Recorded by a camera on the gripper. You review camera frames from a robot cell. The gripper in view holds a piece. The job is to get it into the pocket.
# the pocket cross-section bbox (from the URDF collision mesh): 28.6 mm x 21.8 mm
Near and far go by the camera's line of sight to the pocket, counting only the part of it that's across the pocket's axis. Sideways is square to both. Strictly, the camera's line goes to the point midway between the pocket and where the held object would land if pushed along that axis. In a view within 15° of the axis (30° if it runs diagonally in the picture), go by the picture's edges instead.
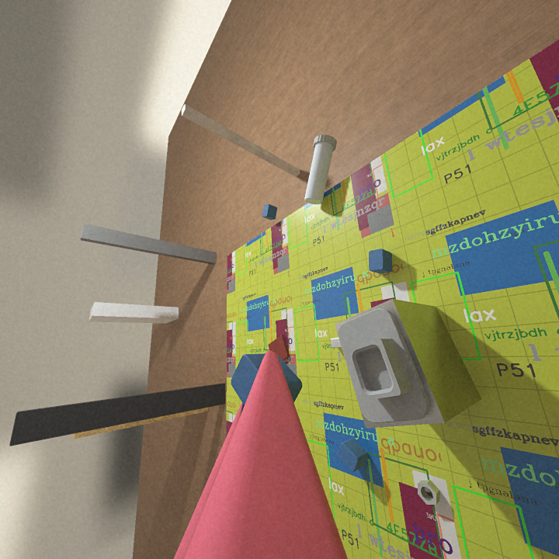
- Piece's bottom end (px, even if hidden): (281, 380)
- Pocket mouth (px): (371, 369)
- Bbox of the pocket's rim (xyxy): [352, 345, 392, 393]
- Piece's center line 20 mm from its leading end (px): (251, 385)
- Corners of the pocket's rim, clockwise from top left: (352, 353), (377, 345), (392, 388), (365, 393)
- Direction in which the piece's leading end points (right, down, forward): [0.70, 0.18, 0.69]
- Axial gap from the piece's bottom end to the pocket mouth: 85 mm
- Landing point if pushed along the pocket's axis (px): (370, 366)
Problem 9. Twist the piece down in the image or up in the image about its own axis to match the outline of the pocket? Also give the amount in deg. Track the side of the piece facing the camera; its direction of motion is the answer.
Down, 38°
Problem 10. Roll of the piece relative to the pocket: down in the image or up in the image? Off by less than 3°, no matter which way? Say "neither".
Up
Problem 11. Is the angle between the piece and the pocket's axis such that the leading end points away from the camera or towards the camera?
Away
